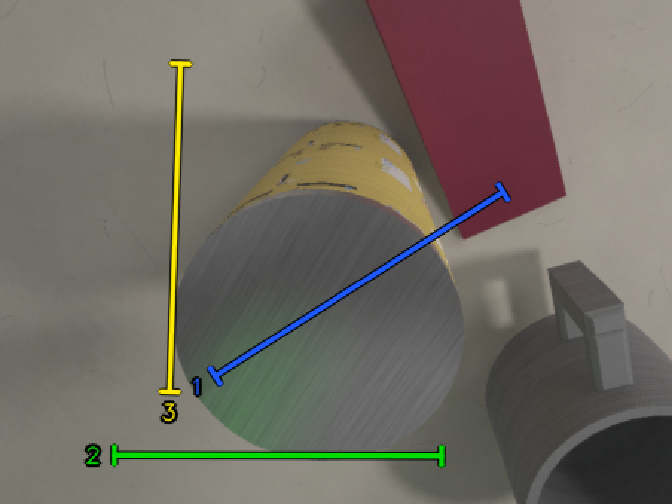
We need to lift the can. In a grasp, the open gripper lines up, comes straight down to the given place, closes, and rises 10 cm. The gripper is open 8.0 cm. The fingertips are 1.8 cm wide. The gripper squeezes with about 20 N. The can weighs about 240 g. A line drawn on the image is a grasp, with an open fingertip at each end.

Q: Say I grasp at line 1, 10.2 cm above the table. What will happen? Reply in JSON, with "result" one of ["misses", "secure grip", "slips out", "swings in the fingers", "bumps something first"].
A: {"result": "secure grip"}
